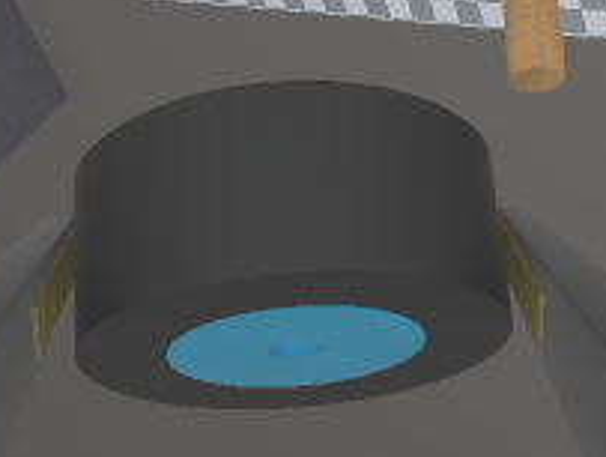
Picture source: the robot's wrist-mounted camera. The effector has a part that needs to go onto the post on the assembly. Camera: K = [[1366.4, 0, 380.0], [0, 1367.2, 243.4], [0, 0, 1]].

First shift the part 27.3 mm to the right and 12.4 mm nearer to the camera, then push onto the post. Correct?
No. Tilt the part's tail end 3° to the left and 2° further from the camera, pivoting on its leading end. Then make that move, and slide it straight on.
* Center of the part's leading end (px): [284, 178]
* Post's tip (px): [537, 79]
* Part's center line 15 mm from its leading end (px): [294, 306]
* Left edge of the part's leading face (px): [79, 199]
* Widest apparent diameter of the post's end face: 57 px
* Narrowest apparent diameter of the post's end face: 24 px
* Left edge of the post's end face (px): [509, 81]
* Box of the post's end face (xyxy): [509, 66, 565, 92]
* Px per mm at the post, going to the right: 9.8
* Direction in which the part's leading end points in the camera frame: [-0.09, -0.92, 0.37]
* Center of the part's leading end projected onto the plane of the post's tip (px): [283, 143]
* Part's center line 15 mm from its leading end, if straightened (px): [287, 308]
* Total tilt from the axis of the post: 4°
